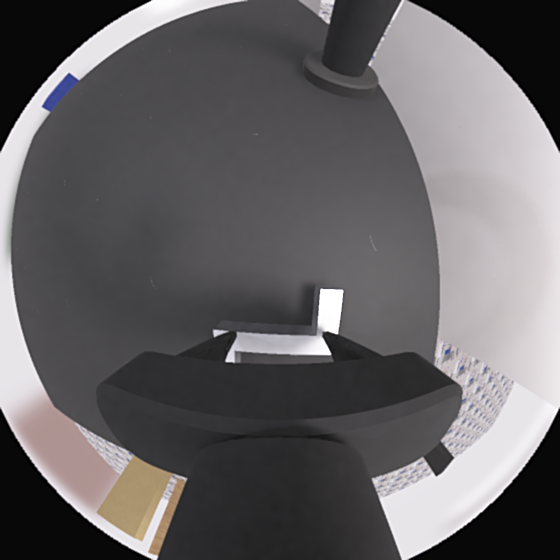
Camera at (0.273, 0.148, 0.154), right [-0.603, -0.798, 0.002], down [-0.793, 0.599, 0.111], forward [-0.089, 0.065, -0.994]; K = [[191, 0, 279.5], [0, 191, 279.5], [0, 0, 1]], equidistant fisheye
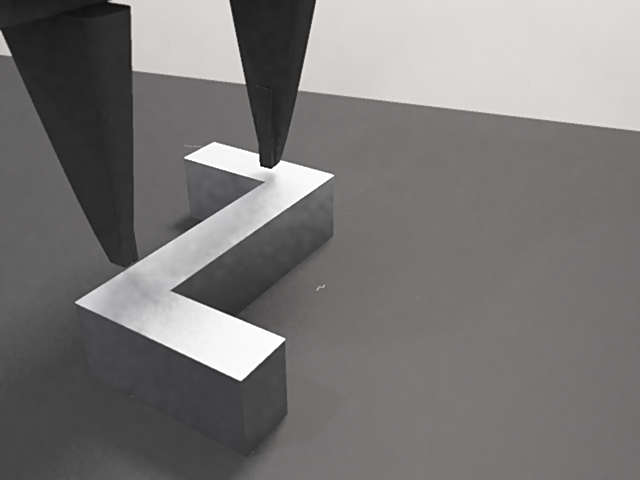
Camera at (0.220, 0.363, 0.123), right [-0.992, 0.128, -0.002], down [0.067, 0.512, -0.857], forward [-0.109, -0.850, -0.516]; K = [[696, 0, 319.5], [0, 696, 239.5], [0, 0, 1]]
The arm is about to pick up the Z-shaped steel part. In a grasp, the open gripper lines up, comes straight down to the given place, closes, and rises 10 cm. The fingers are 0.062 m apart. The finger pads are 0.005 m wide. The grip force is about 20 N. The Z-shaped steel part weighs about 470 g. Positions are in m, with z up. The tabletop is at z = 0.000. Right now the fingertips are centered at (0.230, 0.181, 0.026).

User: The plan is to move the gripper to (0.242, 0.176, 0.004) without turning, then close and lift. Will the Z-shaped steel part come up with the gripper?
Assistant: No.
